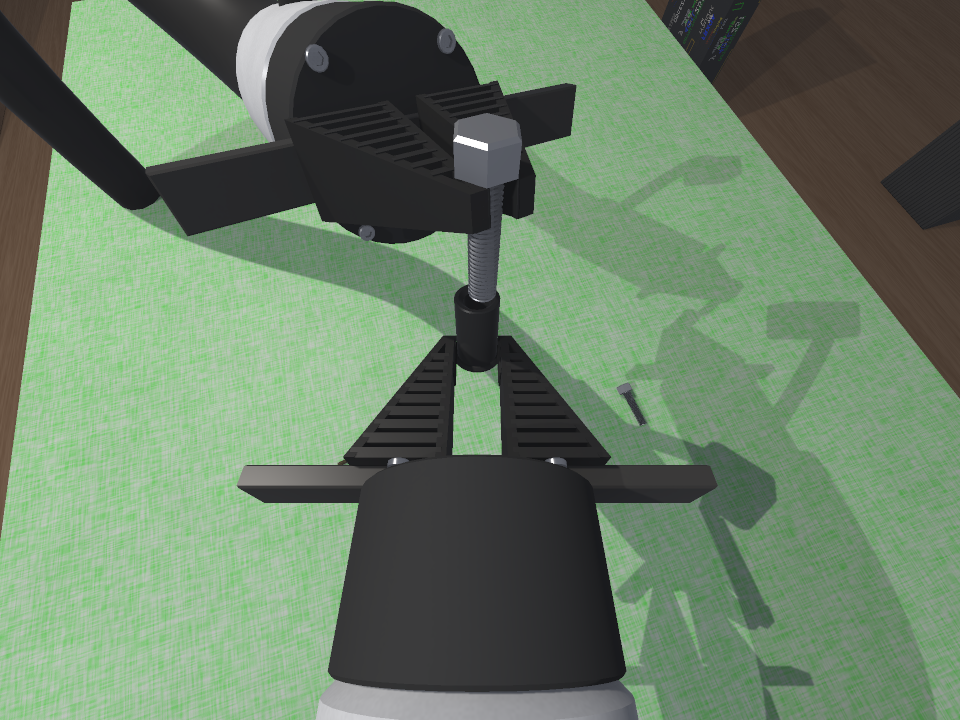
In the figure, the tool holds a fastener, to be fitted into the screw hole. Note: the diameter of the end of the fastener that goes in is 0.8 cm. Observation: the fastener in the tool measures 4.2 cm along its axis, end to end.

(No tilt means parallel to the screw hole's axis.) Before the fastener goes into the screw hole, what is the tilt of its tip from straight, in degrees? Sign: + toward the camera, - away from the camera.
-4°
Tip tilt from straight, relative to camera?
4° away from the camera.
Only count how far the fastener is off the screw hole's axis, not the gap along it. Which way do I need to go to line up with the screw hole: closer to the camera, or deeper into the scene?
Deeper into the scene.
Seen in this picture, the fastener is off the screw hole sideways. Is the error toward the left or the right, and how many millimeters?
Toward the right, 1.5 mm
